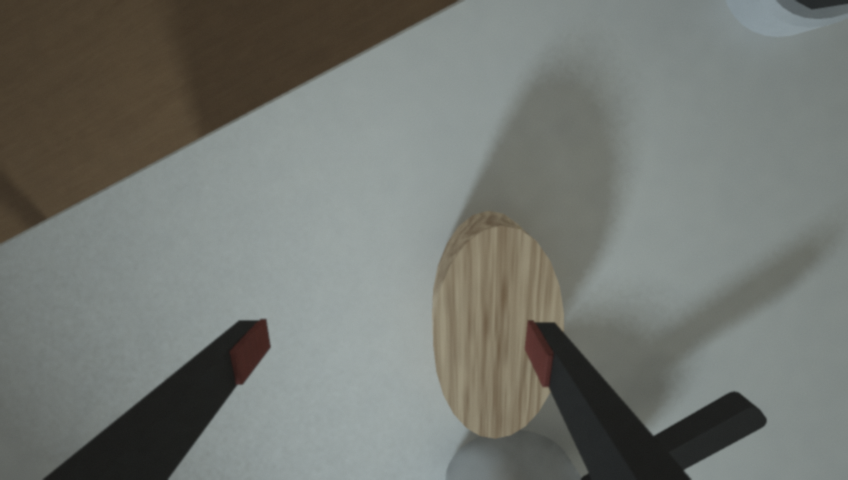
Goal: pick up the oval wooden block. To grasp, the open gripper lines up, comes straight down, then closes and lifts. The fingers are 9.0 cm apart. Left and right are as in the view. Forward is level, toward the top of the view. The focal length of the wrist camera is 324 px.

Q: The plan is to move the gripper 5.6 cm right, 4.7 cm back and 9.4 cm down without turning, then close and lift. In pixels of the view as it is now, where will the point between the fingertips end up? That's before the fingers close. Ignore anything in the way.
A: (495, 315)

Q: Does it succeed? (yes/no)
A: yes

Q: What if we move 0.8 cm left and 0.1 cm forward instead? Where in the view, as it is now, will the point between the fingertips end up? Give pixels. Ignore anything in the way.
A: (373, 331)

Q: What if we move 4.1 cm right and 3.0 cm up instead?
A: (541, 398)

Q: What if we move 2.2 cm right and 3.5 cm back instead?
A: (456, 414)

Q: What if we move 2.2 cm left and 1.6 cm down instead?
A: (345, 309)
